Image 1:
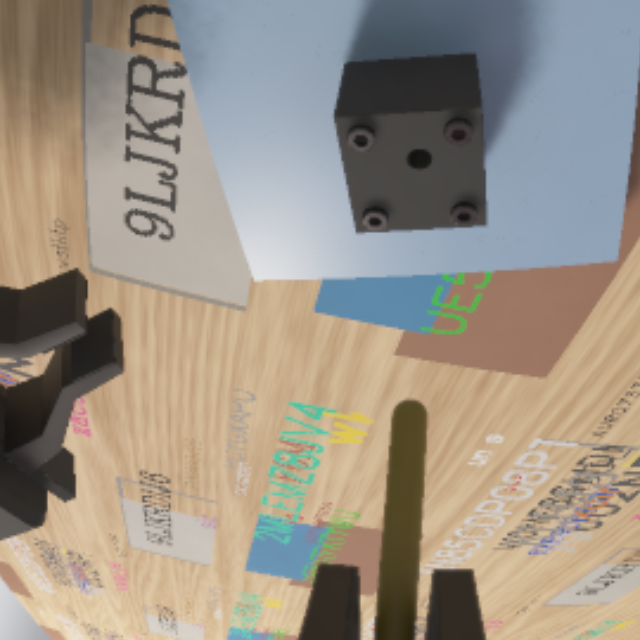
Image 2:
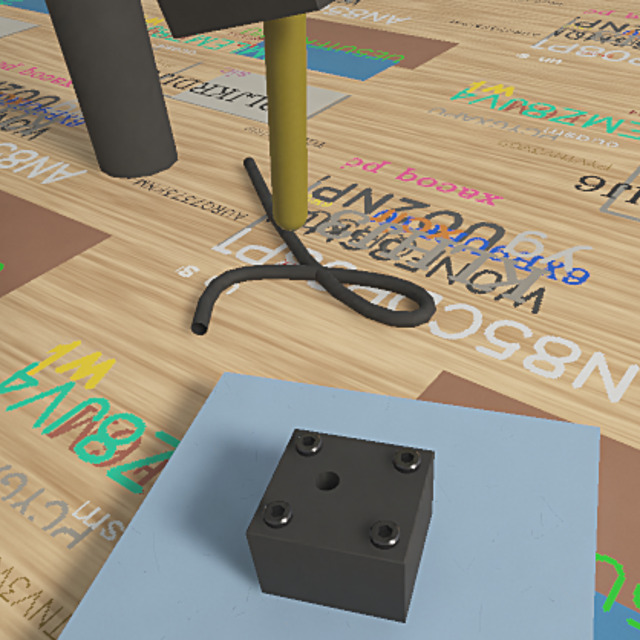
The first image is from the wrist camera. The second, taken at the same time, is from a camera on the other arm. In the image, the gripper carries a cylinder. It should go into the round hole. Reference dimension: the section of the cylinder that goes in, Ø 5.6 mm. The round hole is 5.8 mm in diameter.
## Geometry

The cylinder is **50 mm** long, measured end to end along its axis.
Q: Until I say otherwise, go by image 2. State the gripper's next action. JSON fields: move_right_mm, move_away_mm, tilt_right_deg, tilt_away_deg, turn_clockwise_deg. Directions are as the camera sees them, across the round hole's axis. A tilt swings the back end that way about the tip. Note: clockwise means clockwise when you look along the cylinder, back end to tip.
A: {"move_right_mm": 0.7, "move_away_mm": 0.1, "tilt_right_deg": -5, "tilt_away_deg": 5, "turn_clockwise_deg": 0}
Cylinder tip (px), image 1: x=410, y=401
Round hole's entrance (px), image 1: x=419, y=159
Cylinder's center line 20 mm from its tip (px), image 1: x=402, y=520
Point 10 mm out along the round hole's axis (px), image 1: x=418, y=187
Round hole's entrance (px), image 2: x=327, y=480
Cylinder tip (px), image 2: x=290, y=227
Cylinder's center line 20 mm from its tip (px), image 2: x=287, y=105
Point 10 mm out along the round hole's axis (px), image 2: x=323, y=450
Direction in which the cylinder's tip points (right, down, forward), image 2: [-0.07, 0.67, 0.74]
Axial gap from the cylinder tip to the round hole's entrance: 64 mm
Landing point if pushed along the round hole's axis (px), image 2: x=324, y=481
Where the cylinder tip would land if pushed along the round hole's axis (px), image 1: x=417, y=157
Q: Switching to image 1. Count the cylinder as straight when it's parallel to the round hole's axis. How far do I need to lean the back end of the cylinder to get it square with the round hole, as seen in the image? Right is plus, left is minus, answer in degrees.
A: 2°
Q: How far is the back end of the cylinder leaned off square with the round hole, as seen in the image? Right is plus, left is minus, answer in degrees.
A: -2°
